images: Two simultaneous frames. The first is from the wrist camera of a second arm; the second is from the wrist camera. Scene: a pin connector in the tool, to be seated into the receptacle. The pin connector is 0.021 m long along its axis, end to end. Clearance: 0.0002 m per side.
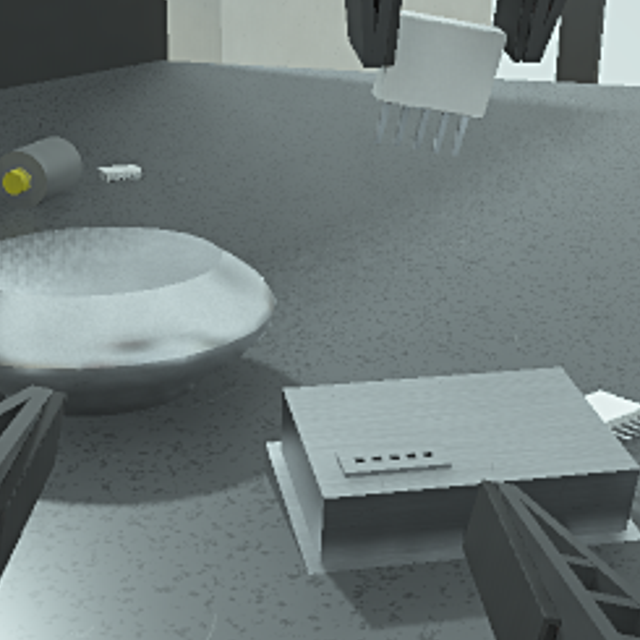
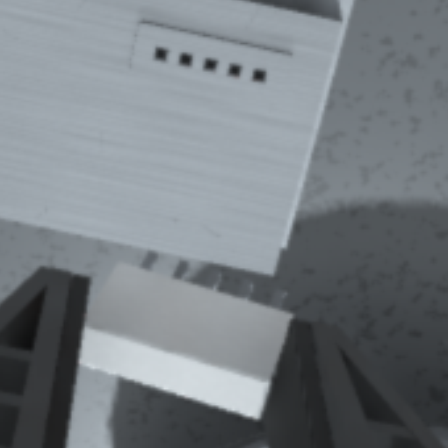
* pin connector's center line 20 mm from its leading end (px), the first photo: (448, 29)
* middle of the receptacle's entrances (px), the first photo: (393, 456)
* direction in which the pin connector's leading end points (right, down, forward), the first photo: [-0.21, 0.86, 0.47]
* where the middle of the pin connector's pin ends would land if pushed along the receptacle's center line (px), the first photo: (386, 458)
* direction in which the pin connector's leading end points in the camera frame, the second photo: [0.22, -0.41, 0.88]

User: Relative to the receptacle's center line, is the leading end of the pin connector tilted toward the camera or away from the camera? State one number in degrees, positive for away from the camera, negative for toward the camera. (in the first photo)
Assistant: -5

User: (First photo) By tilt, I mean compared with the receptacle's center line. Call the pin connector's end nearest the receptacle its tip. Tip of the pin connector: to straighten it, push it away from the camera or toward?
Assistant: Away
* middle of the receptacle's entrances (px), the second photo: (210, 65)

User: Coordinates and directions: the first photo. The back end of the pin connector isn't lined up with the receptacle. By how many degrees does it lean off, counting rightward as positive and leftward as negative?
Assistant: +10°

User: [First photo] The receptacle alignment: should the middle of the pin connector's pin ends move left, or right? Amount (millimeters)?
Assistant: right, 1.4 mm

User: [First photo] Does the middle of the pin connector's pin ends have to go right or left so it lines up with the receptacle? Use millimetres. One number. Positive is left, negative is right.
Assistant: -1.4
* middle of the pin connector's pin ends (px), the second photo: (216, 275)
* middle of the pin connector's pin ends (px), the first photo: (415, 148)
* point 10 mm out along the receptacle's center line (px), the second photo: (209, 91)
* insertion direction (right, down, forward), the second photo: [0.03, -0.44, 0.90]
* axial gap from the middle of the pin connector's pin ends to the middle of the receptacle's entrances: 63.8 mm
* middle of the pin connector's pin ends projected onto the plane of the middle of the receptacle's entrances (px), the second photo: (222, 64)
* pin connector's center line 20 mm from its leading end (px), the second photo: (173, 365)

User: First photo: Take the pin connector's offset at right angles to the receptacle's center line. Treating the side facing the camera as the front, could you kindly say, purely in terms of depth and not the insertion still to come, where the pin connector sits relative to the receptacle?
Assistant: In front of it

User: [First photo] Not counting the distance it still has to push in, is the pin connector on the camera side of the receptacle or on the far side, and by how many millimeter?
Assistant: On the camera side, 1.0 mm.
